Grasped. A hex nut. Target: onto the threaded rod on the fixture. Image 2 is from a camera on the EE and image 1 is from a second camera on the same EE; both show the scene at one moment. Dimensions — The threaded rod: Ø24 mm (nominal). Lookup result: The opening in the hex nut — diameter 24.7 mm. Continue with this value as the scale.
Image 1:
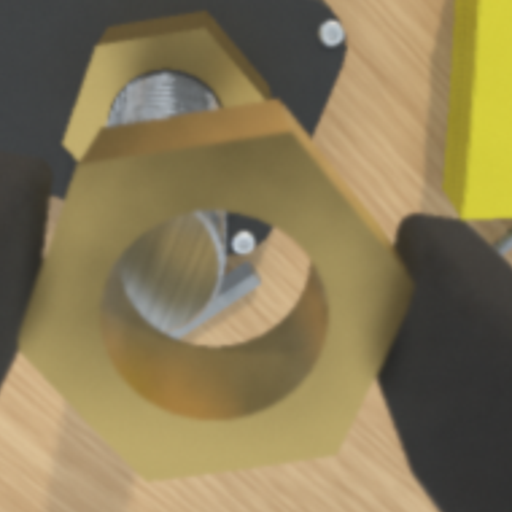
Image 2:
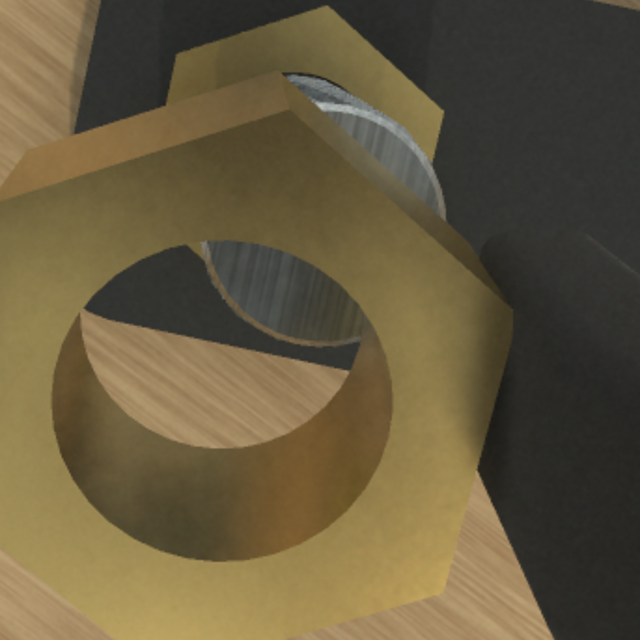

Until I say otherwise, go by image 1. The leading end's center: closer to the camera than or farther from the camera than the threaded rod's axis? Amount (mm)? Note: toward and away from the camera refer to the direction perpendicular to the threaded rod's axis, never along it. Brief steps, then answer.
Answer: Leading end at [214, 258], threaded rod at [141, 265]
Gap along the axis ≈ 8.5 mm
Pushed straight on, it lands at [214, 232]
Its miss has a component of 41.1 px closer to the camera
Scale that way ≈ 6.57 px/mm
Offset = 41.1 / 6.57 = 6.3 mm
=> Closer, 6.3 mm

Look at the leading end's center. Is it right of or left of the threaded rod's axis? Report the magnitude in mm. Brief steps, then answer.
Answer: Leading end at [214, 258], threaded rod at [141, 265]
Gap along the axis ≈ 8.5 mm
Pushed straight on, it lands at [214, 232]
Its miss has a component of 69.5 px right
Scale that way ≈ 7.26 px/mm
Offset = 69.5 / 7.26 = 9.6 mm
=> Right, 9.6 mm

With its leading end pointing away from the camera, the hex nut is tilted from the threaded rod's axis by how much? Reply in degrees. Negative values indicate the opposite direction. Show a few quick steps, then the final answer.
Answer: Leading end at [214, 258]
20 mm back along its center line: [214, 319]
If it were straight, that would be at [213, 336]
The difference has a component of 16.9 px closer to the camera
At about 8.0 px/mm, that's 16.9 / 8.0 = 2.1 mm
Its back end leans asin(2.1 / 20) = 6° that way, so its leading end points farther from the camera
=> 6
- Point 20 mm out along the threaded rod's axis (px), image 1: [128, 337]
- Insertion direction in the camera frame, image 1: [0.01, -0.30, 0.95]
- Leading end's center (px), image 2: [222, 316]
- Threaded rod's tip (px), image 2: [323, 226]
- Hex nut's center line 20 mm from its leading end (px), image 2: [222, 403]
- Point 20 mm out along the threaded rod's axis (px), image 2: [339, 264]
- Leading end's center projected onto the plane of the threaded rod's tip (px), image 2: [223, 297]
